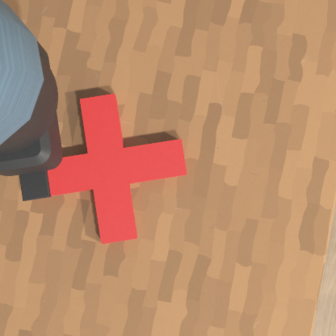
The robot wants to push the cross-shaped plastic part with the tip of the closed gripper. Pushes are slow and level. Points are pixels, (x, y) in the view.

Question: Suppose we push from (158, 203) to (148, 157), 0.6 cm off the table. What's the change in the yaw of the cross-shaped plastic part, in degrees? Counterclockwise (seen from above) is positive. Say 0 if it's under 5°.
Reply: 23
